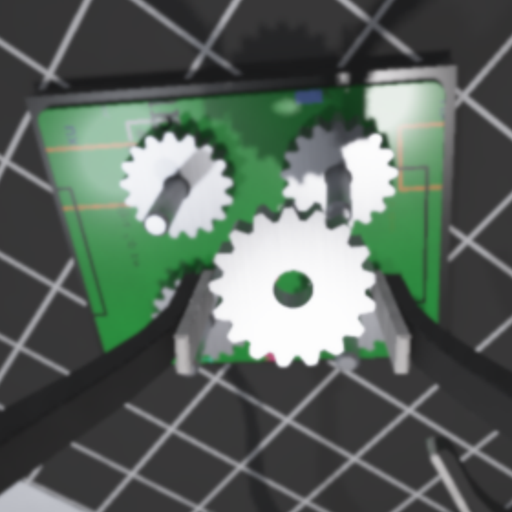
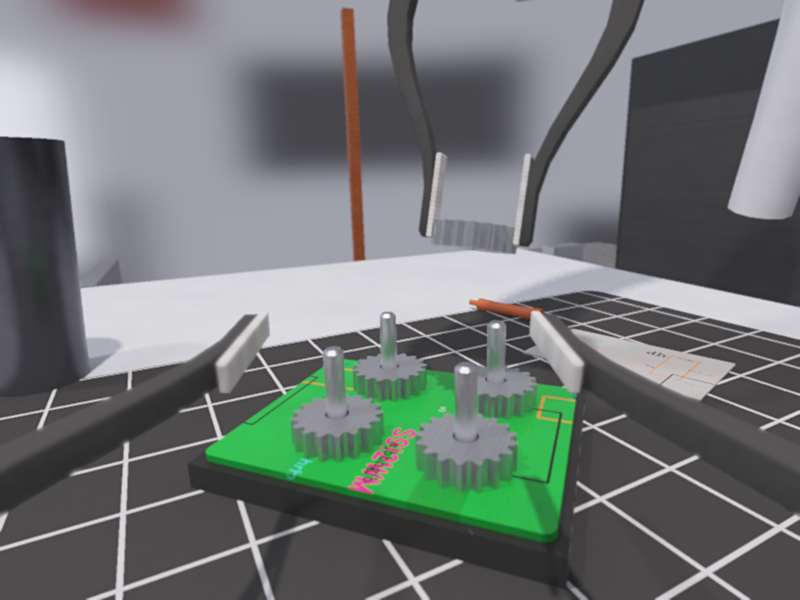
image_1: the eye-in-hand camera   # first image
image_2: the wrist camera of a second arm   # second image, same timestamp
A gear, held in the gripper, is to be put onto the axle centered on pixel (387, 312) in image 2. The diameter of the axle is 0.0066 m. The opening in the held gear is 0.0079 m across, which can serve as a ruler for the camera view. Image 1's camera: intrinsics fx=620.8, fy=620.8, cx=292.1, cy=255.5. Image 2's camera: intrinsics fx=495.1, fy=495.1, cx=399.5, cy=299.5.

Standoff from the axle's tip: 26.2 mm
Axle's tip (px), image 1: (155, 225)
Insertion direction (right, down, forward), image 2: [0.03, 0.97, 0.25]
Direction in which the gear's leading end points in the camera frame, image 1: [0.00, -0.29, 0.96]
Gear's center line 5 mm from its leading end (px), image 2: (475, 235)
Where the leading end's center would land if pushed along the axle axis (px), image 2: (472, 319)
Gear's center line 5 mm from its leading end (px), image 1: (293, 282)

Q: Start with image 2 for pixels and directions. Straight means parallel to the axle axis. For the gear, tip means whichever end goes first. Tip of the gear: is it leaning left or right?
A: Left.

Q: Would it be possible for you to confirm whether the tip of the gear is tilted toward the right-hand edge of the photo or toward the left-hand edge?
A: It is tilted toward the left-hand edge.
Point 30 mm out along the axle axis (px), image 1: (117, 294)

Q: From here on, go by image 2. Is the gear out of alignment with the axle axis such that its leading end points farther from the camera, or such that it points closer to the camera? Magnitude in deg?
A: 10 deg closer

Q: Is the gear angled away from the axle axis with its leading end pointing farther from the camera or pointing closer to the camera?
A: Closer
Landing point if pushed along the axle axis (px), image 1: (299, 216)
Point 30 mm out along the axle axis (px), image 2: (384, 237)

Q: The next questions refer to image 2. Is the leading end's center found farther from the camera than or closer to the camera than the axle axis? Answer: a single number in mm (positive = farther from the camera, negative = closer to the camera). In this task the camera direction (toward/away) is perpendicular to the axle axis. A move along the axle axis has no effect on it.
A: -10.9

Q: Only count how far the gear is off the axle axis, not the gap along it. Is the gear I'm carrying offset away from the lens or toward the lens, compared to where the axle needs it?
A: It's offset toward the lens.
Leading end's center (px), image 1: (293, 274)
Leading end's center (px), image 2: (473, 249)
